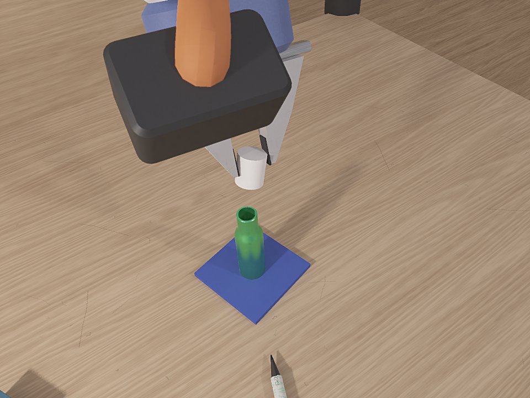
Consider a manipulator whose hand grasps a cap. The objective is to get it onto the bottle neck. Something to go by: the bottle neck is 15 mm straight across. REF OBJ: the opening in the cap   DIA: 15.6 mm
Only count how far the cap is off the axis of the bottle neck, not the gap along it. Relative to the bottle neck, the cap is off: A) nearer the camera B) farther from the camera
A

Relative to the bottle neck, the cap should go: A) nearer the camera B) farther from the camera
B

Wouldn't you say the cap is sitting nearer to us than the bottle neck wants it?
Yes

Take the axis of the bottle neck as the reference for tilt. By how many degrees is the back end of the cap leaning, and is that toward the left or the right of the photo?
10°, toward the right.

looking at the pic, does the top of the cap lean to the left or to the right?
right

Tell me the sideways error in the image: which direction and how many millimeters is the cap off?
Right, 3.7 mm

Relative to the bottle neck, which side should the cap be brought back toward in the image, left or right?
Left

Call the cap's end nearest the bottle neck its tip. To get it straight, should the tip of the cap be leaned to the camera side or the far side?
Lean it 12° to the far side.
